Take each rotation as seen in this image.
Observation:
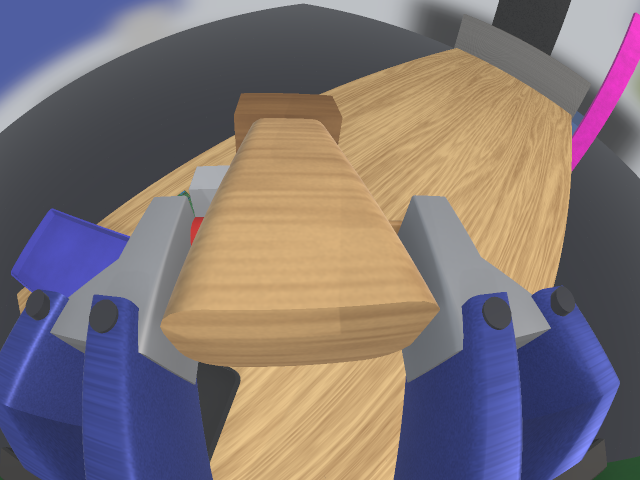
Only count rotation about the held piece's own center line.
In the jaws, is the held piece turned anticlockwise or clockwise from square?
clockwise
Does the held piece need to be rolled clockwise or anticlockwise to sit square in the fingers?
anticlockwise
